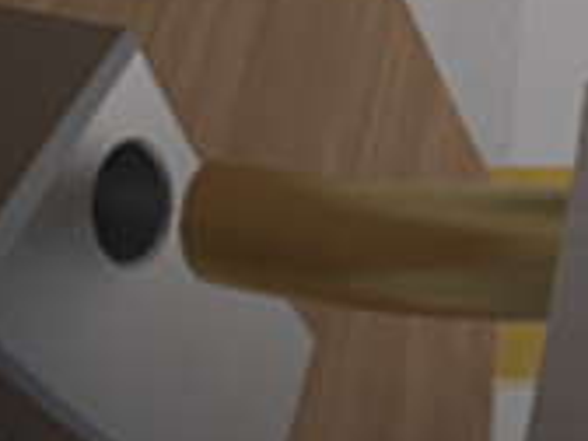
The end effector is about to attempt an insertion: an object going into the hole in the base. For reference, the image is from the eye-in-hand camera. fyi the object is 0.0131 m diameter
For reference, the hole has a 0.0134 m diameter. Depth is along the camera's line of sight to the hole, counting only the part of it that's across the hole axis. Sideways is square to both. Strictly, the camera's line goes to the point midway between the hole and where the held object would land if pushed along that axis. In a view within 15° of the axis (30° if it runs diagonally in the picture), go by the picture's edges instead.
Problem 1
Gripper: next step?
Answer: It's lined up and straight, so slide it straight in.
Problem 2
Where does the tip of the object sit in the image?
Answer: [214, 222]
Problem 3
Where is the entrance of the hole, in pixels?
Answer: [134, 204]
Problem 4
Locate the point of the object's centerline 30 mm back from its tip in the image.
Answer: [522, 254]
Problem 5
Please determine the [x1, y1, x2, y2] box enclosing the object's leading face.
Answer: [179, 159, 245, 284]
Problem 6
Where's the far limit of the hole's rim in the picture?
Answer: [168, 212]
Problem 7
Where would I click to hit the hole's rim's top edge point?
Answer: [143, 144]
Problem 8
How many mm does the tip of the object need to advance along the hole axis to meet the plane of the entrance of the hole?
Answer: 9.6 mm
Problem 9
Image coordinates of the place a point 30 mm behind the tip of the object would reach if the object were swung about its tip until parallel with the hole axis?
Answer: [522, 254]
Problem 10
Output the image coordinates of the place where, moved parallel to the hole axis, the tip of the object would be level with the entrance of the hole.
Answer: [134, 204]
